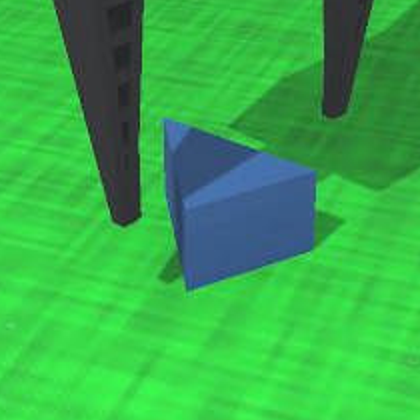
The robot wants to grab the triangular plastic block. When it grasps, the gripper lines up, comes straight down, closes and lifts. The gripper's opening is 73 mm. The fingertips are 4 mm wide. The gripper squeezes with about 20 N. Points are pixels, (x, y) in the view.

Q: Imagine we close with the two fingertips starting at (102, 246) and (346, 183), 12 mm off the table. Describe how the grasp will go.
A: It's held firmly, and lifts cleanly.
